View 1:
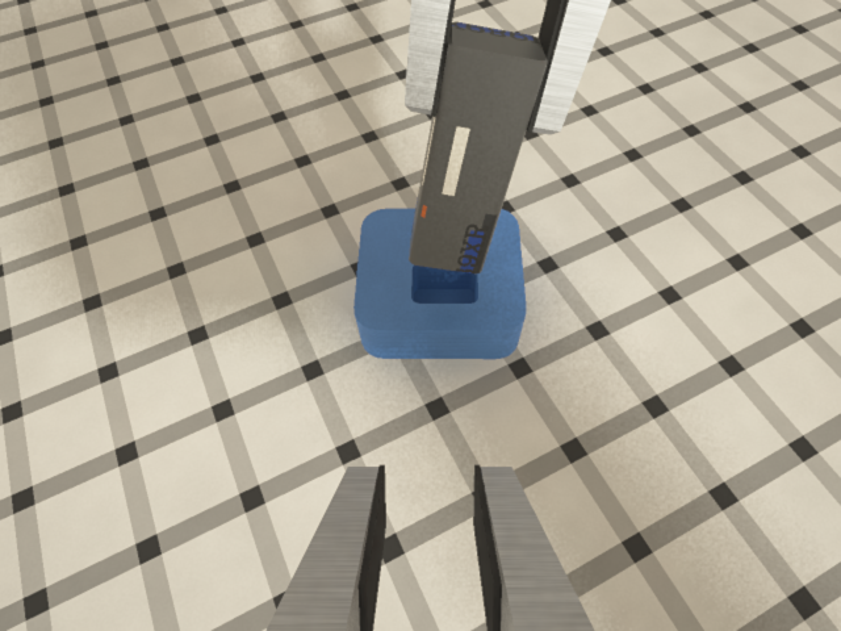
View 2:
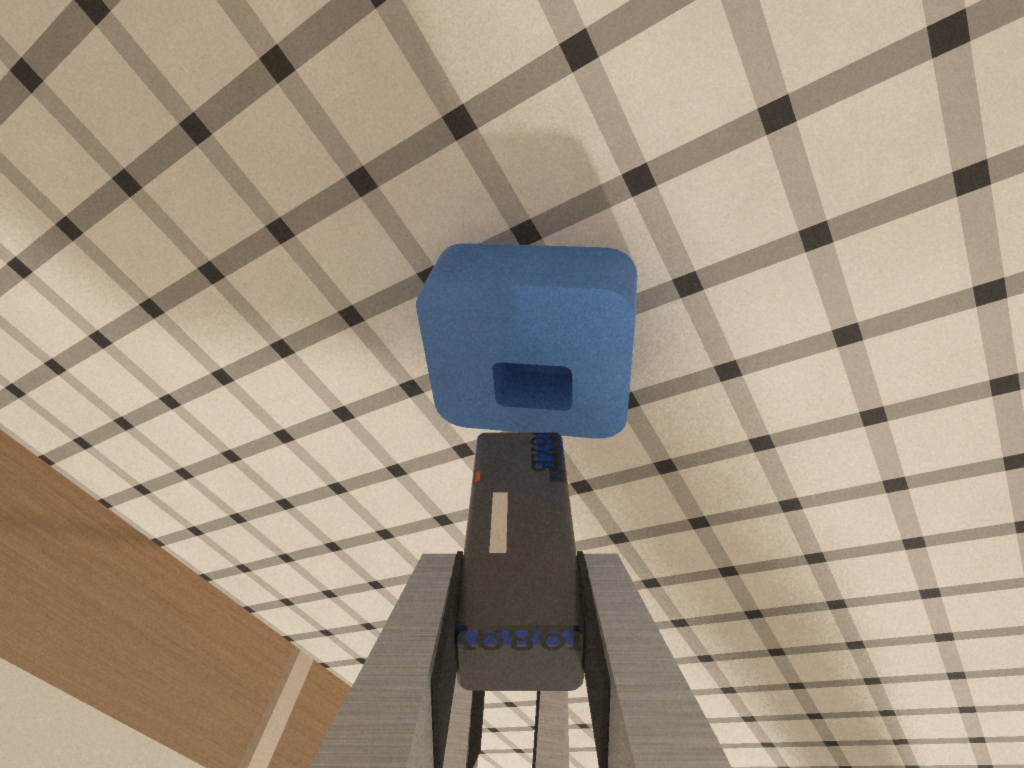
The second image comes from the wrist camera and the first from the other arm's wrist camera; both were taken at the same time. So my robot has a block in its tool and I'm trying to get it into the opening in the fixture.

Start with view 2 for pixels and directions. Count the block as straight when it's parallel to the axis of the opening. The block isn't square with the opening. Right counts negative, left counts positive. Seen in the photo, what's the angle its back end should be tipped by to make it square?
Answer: 7°

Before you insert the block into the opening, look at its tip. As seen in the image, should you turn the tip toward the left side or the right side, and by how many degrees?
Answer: The right side, 7 degrees

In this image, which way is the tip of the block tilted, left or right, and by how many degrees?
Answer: Left, 7 degrees

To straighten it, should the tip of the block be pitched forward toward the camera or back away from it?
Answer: The tip should be pitched forward toward the camera.

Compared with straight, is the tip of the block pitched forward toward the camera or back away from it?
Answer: The tip is pitched back away from the camera.

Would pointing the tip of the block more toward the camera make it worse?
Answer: No

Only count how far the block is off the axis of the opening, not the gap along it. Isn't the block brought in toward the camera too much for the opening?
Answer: No

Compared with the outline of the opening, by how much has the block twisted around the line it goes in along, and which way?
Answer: Clockwise, 2°.

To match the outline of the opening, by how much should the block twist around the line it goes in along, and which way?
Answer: Anticlockwise, 2°.

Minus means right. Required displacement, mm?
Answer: 1.0 mm

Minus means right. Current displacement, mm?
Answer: -1.0 mm
